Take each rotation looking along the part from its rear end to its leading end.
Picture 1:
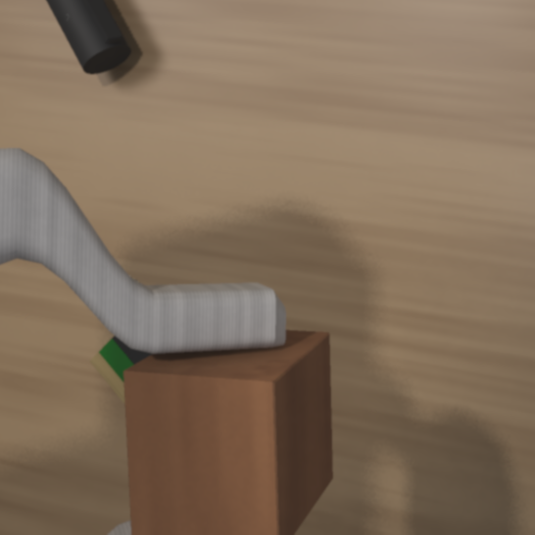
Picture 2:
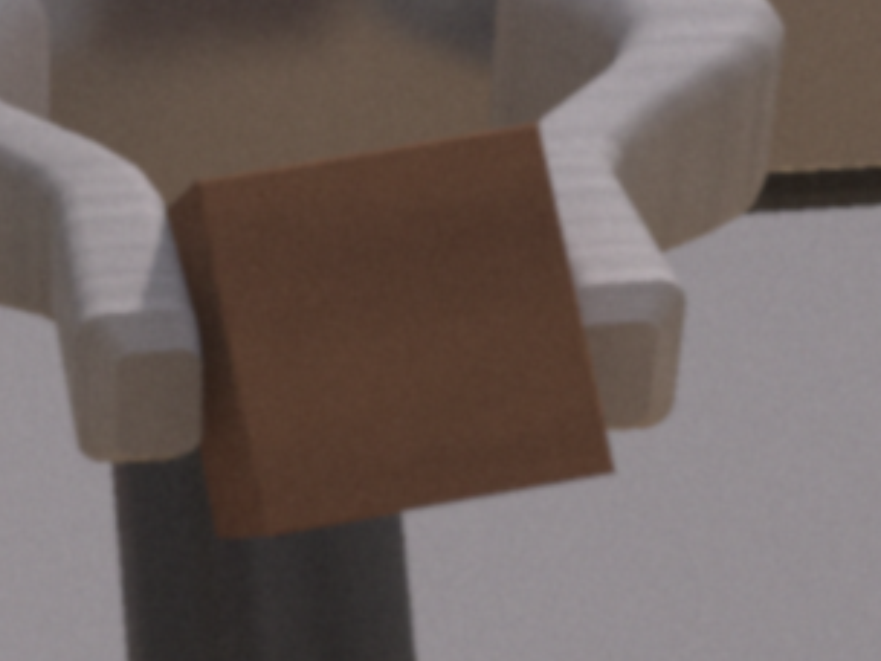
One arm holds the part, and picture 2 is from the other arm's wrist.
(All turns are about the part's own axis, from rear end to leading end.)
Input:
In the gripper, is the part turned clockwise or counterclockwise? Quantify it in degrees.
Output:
6° clockwise
